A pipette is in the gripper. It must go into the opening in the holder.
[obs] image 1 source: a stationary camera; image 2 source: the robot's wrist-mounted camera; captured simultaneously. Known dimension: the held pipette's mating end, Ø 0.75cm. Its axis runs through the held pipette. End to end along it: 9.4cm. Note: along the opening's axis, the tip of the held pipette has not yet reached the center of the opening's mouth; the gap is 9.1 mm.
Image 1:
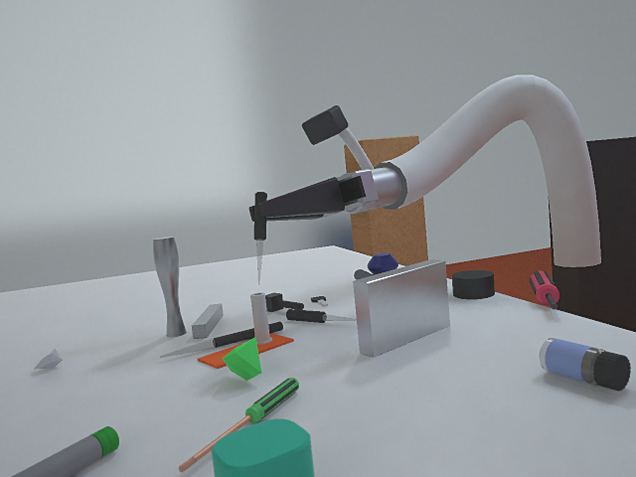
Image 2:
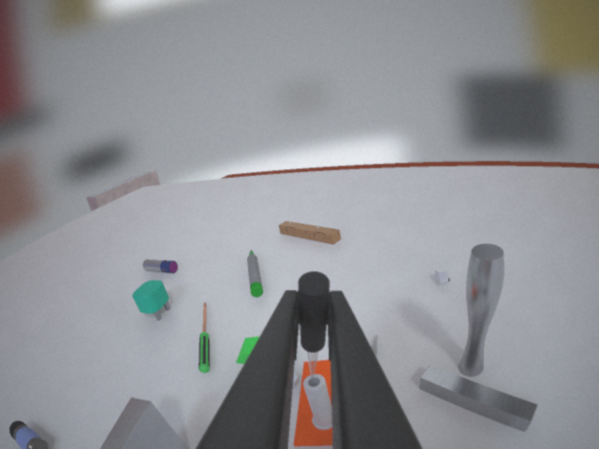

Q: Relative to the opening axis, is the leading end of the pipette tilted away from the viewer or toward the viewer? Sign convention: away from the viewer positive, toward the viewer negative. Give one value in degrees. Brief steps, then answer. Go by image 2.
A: Leading end at (312,377)
50 mm back along its center line: (313,338)
If it were straight, that would be at (295,317)
The difference has a component of 20.4 px toward the viewer
At about 1.24 px/mm, that's 20.4 / 1.24 = 16.5 mm
Its top leans asin(16.5 / 50) = 19° that way, so its leading end points away from the viewer
Final answer: 19
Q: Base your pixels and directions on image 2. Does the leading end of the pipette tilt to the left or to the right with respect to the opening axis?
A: Left
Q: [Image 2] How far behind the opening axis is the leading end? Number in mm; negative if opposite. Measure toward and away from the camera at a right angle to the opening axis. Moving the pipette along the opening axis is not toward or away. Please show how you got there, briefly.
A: Image 2: leading end at (312,377), opening at (314,382)
Image 1: leading end at (258,284), opening at (257,294)
Let g be the gap along the axis, d the offset away from image 2's camera, and s the offset to the right in image 2
s ≈ -0.3 mm
In image 2 it looks 3.3 mm out along the axis: 0.65 g + 0.76 d = 3.3
In image 1 it looks 9.4 mm out along the axis: 0.98 g - 0.16 d + 0.14 s = 9.4
Solving: g = 9.1 mm, d = -3.4 mm
Final answer: -3.4
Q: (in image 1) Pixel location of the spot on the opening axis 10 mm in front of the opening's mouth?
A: (256,284)
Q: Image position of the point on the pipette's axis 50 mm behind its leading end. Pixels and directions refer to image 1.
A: (260,235)
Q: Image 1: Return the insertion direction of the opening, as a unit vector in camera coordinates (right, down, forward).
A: [0.10, 0.99, 0.11]
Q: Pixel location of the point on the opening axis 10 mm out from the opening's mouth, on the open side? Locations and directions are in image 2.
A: (311,372)
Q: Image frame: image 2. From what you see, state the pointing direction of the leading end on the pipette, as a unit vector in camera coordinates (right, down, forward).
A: [0.02, 0.77, 0.64]
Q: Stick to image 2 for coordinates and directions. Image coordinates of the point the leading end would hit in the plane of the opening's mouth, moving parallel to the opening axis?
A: (314,385)
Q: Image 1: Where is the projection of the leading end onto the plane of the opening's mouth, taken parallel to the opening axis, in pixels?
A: (260,293)
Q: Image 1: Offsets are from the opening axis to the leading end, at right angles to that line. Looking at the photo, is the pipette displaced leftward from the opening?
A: No
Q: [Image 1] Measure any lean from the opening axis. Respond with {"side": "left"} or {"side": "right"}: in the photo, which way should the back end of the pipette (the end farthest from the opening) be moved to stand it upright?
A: {"side": "left"}
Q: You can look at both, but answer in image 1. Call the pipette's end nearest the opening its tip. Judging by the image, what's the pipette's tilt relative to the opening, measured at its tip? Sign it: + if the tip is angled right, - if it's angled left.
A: -8°
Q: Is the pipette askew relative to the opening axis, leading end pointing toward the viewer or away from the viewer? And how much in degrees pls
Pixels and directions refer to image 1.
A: Toward, 19 deg
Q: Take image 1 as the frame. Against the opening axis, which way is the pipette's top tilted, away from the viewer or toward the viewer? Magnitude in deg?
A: Away, 19 deg
